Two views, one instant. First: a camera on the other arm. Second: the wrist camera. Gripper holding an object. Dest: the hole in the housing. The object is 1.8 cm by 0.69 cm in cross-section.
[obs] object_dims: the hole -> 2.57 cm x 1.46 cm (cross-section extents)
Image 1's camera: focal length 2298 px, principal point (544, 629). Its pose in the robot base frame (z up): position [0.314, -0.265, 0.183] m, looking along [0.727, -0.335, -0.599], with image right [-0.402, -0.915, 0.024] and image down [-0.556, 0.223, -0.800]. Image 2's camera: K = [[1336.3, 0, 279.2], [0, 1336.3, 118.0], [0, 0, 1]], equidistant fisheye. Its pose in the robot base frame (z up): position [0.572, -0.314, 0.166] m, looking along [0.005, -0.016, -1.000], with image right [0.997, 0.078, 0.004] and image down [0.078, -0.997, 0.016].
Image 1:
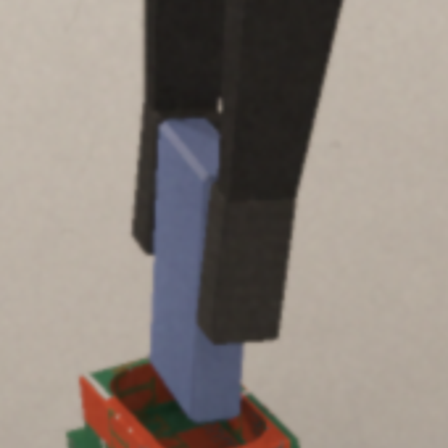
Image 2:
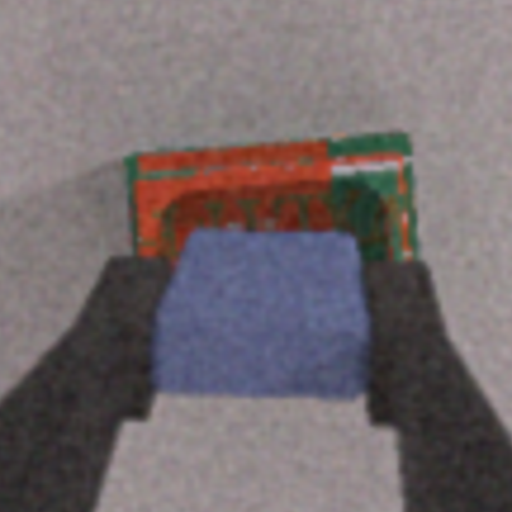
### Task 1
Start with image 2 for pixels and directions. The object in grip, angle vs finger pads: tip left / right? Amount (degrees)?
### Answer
0°
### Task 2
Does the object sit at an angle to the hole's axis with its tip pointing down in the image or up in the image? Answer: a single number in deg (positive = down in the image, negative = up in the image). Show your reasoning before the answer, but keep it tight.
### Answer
Tip at (271, 261)
30 mm back along its center line: (261, 343)
If it were straight, that would be at (270, 304)
The difference has a component of 39.3 px down in the image
At about 11.53 px/mm, that's 39.3 / 11.53 = 3.4 mm
Its rear end leans asin(3.4 / 30) = 7° that way, so its tip points up in the image
=> -7
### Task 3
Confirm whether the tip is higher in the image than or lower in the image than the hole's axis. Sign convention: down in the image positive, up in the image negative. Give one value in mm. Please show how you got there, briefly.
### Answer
Tip at (271, 261), hole at (274, 250)
Gap along the axis ≈ 2.2 mm
Pushed straight in, it lands at (271, 259)
Its miss has a component of 8.7 px down in the image
Scale that way ≈ 9.11 px/mm
Offset = 8.7 / 9.11 = 1.0 mm
=> 1.0
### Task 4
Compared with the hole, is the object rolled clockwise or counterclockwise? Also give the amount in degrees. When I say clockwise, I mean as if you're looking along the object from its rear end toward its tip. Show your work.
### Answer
Across its tip, its midline runs from (195, 259) to (347, 263)
Matched to the hole, that would run from (195, 267) to (347, 255)
So it's rolled about 6° clockwise
=> Clockwise, 6°
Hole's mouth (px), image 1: (186, 405)
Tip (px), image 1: (193, 390)
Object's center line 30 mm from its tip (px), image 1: (205, 182)
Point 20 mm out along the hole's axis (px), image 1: (176, 271)
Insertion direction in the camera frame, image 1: [-0.02, 0.80, 0.60]
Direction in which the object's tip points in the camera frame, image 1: [-0.14, 0.81, 0.57]
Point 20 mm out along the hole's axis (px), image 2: (274, 274)
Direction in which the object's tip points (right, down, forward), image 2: [0.02, -0.13, 0.99]
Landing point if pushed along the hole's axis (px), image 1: (194, 404)
